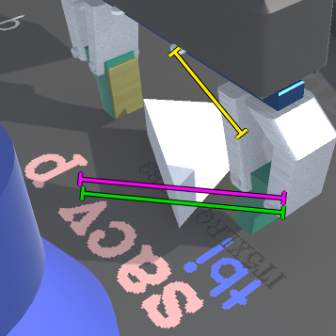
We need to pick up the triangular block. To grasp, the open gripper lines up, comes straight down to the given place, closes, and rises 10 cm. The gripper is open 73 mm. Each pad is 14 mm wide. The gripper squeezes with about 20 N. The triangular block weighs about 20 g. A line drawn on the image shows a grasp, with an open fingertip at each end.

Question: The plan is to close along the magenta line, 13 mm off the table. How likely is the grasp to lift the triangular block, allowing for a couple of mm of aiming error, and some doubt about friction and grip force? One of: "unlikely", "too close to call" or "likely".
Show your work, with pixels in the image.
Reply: Open fingertips: (80, 179) and (283, 198)
Way in: clear.
The fingers overlap it by 6 mm from their tips.
Width at the pads: 11 mm
Once gripped, the pads press on it about 25° from head-on.
Weight: about 20 g
Center of mass: (193, 146), 27 mm horizontally from the middle of where it's gripped
The pads can hold that.
Answer: likely
